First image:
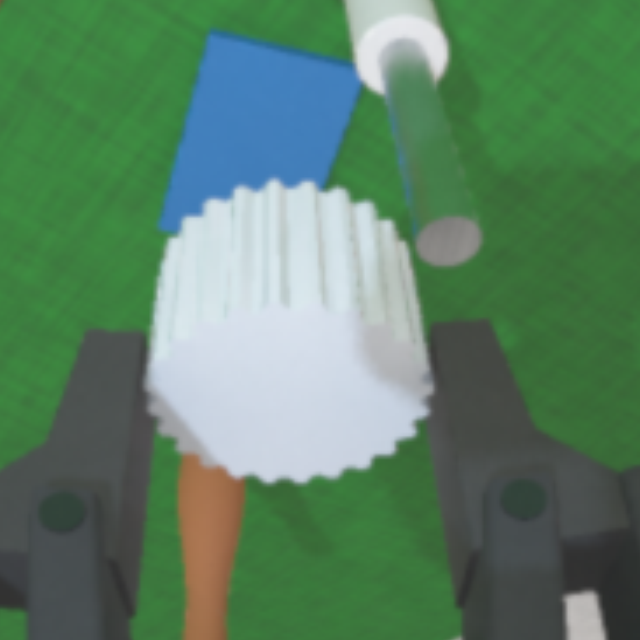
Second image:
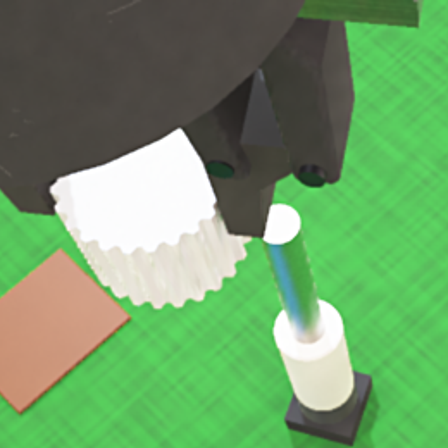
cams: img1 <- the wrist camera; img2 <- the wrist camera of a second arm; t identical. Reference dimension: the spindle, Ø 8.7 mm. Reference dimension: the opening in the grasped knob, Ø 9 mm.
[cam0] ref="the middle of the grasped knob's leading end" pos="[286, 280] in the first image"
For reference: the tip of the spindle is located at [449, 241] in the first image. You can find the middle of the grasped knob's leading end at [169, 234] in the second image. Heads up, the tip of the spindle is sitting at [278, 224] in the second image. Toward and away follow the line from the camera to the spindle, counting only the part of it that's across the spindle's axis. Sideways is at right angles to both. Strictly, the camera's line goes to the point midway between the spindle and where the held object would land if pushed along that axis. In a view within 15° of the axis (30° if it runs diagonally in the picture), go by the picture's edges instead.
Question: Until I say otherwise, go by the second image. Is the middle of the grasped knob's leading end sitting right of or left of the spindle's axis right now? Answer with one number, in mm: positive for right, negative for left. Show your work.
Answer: Leading end at [169, 234], spindle at [278, 224]
Gap along the axis ≈ 0.4 mm
Pushed straight on, it lands at [169, 235]
Its miss has a component of 105.6 px left
Scale that way ≈ 4.94 px/mm
Offset = 105.6 / 4.94 = 21.4 mm
Final answer: -21.4
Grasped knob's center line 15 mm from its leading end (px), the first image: [288, 362]
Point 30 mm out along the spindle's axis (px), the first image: [491, 420]
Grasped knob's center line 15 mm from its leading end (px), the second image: [149, 193]
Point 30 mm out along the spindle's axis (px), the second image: [252, 135]
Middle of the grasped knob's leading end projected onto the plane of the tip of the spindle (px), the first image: [286, 278]

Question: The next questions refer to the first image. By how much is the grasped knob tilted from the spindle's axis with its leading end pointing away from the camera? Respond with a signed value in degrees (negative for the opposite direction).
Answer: 1
